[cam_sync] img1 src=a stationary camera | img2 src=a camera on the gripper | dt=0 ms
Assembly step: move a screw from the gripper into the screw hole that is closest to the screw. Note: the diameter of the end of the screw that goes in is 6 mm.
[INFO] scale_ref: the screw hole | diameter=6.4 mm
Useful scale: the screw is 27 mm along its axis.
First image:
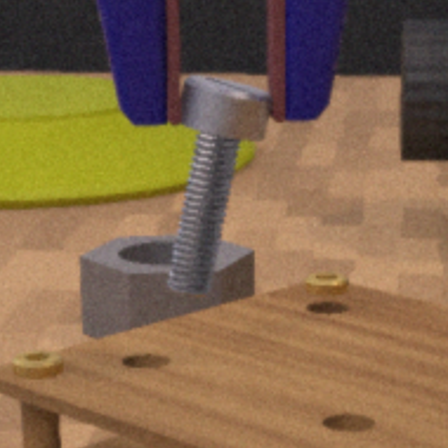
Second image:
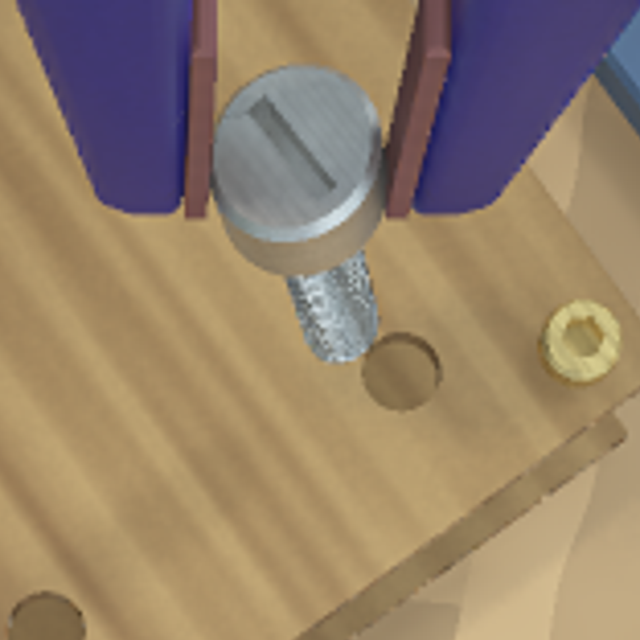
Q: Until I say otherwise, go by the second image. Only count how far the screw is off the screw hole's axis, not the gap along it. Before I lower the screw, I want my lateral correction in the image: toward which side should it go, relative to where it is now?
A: The right.
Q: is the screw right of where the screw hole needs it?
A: no
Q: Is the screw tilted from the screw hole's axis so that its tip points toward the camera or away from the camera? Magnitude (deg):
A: 3° away
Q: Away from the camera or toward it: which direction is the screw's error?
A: Toward the camera.
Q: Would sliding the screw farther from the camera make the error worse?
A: No
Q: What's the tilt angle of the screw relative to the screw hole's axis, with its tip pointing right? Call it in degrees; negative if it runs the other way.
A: 12
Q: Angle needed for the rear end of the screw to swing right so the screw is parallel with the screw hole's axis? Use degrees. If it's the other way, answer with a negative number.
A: 12
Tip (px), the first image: [188, 290]
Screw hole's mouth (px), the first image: [146, 361]
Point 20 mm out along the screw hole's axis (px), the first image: [142, 210]
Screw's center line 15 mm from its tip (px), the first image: [210, 177]
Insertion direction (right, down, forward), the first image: [0.00, 0.93, 0.38]
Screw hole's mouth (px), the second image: [401, 371]
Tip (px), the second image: [341, 326]
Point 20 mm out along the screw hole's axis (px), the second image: [437, 255]
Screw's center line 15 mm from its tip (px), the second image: [315, 234]
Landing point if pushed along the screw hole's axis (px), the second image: [330, 376]
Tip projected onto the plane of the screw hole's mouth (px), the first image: [189, 358]
